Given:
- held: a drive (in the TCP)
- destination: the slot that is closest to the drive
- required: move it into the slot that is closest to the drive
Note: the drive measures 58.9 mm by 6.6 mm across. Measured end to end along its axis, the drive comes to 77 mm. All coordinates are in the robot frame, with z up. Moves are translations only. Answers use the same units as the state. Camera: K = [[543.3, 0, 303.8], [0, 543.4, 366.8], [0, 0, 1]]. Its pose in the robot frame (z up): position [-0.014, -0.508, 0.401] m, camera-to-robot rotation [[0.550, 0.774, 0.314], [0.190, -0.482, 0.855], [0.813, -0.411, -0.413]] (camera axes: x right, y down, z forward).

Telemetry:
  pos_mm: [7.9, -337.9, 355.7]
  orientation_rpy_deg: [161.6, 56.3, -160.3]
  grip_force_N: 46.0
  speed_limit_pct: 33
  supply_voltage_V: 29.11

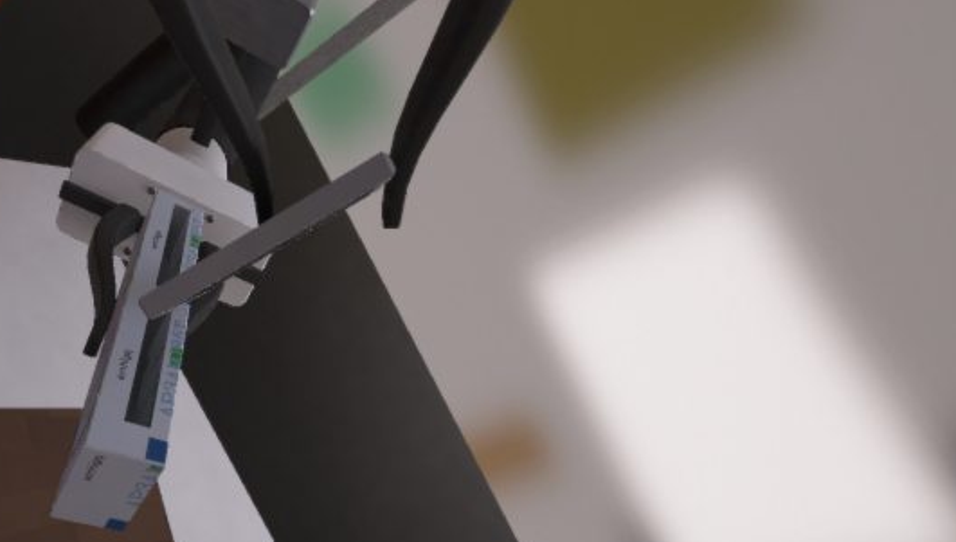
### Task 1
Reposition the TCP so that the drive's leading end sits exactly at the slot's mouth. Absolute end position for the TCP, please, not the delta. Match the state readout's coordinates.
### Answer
[17.4, -350.3, 345.3]
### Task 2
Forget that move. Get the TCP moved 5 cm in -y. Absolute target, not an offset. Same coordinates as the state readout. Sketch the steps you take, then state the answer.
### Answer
Now at [7.9, -337.9, 355.7]
Move by [0.0, -50.0, 0.0]
x: 7.9 + 0.0 = 7.9
y: -337.9 - 50.0 = -387.9
z: 355.7 + 0.0 = 355.7
Final answer: [7.9, -387.9, 355.7]
